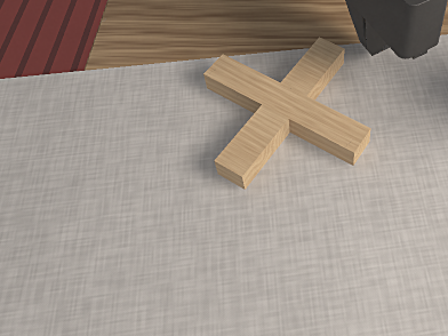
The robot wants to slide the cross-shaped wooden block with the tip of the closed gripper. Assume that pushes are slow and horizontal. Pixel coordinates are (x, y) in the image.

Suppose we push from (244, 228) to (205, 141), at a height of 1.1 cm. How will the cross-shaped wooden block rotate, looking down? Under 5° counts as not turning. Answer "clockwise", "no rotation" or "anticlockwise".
clockwise
